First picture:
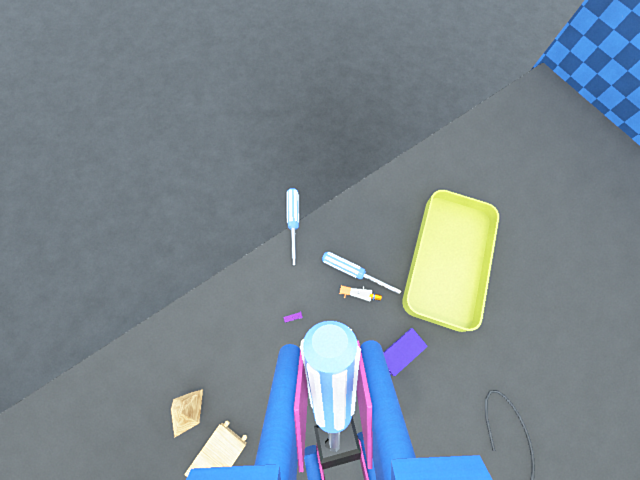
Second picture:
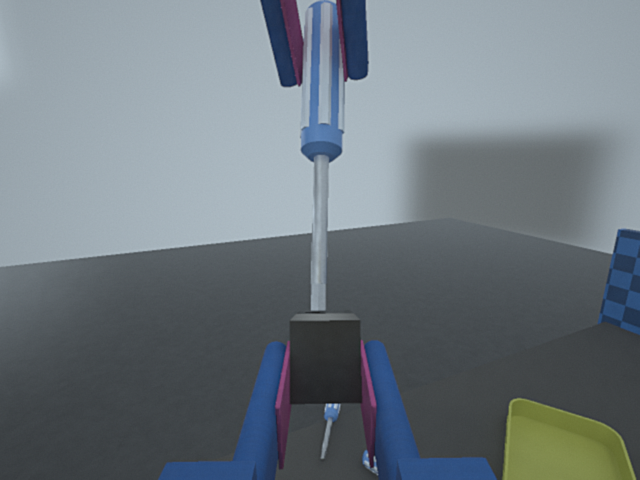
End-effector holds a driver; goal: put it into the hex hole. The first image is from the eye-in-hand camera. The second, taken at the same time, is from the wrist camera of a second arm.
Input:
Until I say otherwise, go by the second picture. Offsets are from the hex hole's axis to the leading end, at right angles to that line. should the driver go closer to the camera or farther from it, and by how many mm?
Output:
farther from the camera, 3 mm
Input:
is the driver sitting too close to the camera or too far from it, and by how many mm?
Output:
too close to the camera, 3 mm
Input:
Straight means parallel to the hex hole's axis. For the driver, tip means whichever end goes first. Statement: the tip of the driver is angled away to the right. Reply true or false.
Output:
false
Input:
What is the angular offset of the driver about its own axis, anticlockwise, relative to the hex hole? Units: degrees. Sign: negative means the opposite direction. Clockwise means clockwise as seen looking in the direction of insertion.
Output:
-0.3
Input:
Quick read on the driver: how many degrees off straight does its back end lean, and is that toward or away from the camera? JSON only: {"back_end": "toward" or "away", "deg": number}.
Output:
{"back_end": "away", "deg": 3.1}
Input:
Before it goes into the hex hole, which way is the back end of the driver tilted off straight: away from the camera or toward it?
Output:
The back end is tilted 3.1° away from the camera.
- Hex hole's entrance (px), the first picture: (330, 443)
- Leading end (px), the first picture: (334, 446)
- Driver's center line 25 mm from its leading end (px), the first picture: (334, 435)
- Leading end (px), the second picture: (318, 311)
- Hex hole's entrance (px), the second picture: (312, 312)
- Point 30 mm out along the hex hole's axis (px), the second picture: (311, 233)
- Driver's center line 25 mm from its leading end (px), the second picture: (319, 244)
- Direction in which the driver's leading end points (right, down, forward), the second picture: [-0.02, 0.98, -0.20]
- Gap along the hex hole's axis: 1 mm
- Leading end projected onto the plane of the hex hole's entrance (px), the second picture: (318, 312)
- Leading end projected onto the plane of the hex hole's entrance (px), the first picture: (334, 446)
